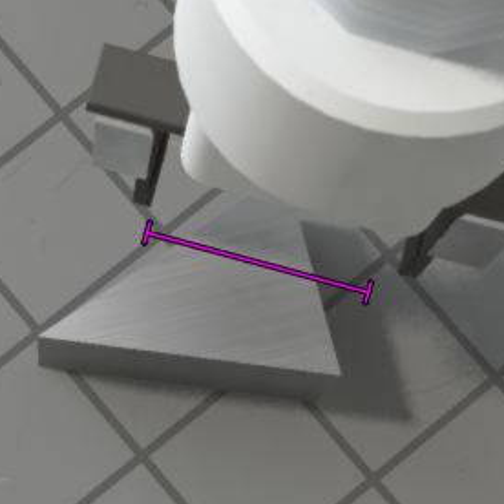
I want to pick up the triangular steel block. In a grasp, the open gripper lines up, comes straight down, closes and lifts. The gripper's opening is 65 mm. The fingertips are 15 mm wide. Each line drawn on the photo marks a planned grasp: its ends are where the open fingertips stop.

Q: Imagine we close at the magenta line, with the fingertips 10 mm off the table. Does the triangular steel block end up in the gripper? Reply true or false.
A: false
